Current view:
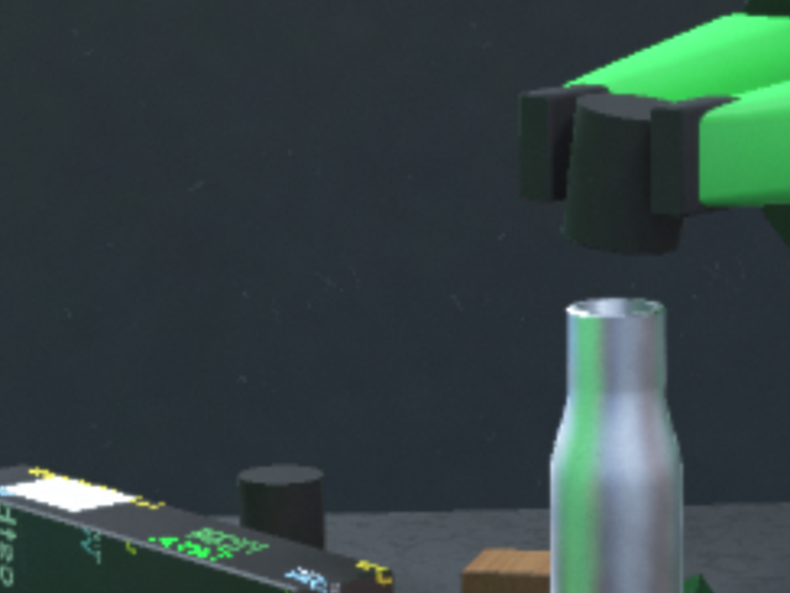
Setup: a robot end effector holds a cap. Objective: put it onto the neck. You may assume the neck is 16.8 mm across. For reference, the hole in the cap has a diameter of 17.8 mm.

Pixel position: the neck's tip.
(616, 306)
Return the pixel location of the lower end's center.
(620, 239)
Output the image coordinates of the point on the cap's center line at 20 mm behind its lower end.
(634, 124)
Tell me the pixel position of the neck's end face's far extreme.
(616, 298)
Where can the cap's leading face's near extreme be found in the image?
(620, 253)
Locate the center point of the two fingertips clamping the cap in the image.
(599, 155)
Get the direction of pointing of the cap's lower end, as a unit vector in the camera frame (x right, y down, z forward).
[-0.11, 0.91, 0.40]
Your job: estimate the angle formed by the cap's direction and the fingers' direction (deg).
89 degrees
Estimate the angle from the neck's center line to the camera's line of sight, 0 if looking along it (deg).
80 degrees
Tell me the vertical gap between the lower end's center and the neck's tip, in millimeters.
11 mm
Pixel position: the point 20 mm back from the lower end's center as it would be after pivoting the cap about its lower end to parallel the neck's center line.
(620, 121)
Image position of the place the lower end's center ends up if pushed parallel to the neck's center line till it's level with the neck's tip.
(620, 302)
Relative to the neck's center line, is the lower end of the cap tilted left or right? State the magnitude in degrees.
Left, 7 degrees
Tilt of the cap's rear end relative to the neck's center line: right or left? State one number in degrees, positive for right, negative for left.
7
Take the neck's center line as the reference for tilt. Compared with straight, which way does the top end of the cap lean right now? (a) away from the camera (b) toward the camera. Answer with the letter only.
b
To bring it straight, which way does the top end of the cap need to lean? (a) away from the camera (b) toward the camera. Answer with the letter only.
a
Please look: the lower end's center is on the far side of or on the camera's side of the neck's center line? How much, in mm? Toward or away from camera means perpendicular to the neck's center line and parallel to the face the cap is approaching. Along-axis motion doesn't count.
Can't tell exactly from this view: probably between 2 mm to the camera's side and 12 mm to the far side. I'd look again from closer, or from another side.
